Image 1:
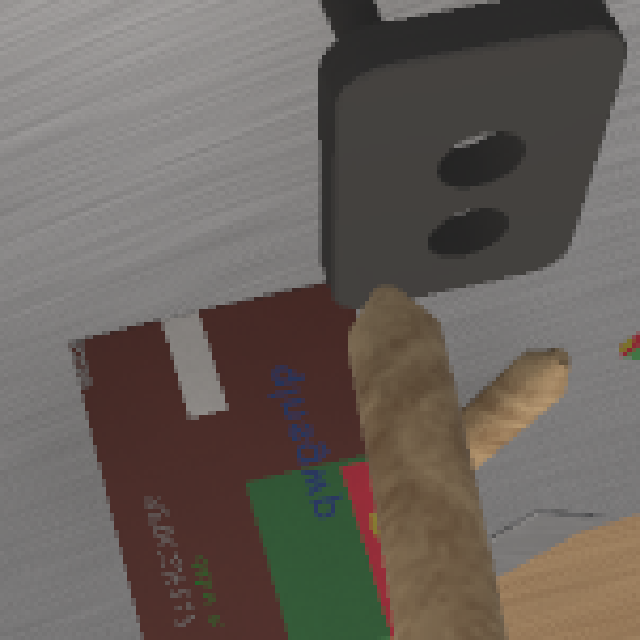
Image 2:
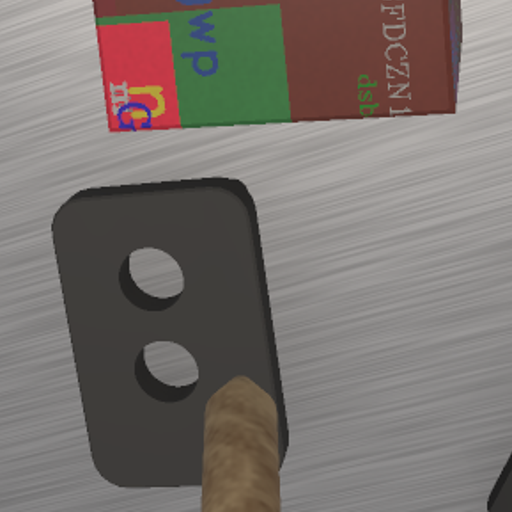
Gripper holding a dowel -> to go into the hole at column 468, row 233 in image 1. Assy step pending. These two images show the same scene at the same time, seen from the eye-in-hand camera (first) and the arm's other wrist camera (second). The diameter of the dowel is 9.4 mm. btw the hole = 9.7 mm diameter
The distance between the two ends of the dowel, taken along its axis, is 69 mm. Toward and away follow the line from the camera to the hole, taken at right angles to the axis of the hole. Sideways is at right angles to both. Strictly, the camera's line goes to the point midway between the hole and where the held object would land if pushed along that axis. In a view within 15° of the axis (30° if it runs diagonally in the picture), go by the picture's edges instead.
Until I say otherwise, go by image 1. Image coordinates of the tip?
(385, 296)

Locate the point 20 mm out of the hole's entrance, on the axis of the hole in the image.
(529, 389)

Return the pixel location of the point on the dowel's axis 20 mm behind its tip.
(418, 456)

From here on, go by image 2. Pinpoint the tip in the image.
(240, 385)

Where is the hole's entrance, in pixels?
(150, 279)

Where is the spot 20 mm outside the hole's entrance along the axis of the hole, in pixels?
(110, 336)

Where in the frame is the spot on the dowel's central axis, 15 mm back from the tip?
(240, 463)

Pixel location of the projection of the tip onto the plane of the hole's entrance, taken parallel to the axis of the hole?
(256, 349)

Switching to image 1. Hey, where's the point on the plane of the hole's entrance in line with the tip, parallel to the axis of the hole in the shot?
(350, 202)

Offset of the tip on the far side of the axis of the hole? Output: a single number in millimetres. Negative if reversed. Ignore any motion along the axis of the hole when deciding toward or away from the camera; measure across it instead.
-14.7

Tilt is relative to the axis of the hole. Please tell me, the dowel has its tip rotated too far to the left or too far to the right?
Too far to the right.

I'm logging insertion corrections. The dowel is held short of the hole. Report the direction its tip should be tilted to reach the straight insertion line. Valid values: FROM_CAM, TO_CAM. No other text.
TO_CAM

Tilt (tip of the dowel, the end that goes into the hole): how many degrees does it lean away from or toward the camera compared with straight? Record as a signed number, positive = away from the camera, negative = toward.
16°

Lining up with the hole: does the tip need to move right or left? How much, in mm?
10.7 mm right

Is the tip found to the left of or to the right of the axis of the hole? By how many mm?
10.7 mm left
